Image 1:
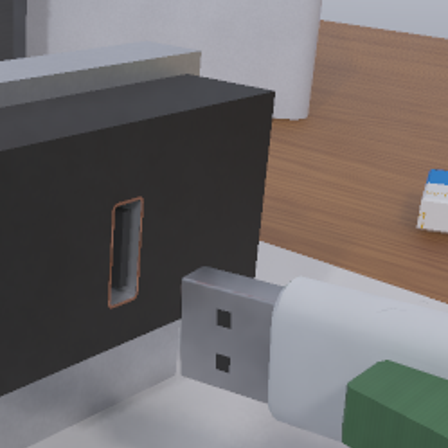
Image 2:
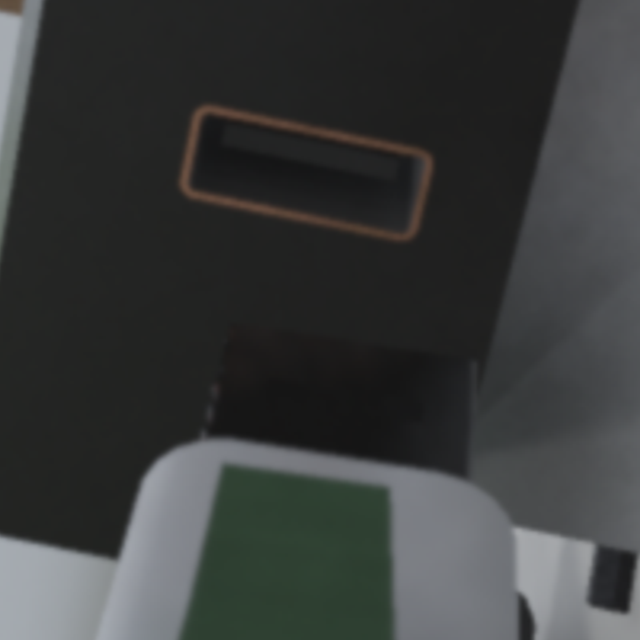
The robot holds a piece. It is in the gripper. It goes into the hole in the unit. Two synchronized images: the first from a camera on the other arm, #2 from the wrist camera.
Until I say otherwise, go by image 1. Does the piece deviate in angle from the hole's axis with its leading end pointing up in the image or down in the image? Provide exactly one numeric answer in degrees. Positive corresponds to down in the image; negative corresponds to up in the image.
2.9

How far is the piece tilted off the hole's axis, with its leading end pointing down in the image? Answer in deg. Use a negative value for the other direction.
2.9

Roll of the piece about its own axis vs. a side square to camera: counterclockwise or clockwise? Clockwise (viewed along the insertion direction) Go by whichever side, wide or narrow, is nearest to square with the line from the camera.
Counterclockwise

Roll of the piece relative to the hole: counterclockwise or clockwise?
Counterclockwise

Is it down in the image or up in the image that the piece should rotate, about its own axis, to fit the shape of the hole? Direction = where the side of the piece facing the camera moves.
Up

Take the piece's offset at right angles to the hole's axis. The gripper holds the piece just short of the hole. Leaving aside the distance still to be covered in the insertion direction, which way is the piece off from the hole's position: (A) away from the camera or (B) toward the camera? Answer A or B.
B

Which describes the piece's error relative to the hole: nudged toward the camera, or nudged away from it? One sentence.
It's nudged toward the camera.
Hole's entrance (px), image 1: [125, 253]
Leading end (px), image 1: [191, 320]
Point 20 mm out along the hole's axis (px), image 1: [265, 299]
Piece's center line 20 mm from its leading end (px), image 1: [355, 369]
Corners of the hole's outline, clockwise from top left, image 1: [114, 206], [141, 198], [135, 296], [109, 306]
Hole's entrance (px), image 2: [306, 173]
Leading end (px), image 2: [347, 379]
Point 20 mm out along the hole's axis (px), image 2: [274, 384]
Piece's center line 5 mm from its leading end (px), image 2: [339, 435]
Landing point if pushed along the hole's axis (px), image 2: [359, 245]
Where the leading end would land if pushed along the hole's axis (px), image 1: [104, 289]

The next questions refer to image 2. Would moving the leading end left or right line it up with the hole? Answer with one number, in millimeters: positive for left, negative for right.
3.3

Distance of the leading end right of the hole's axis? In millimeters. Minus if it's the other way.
3.3
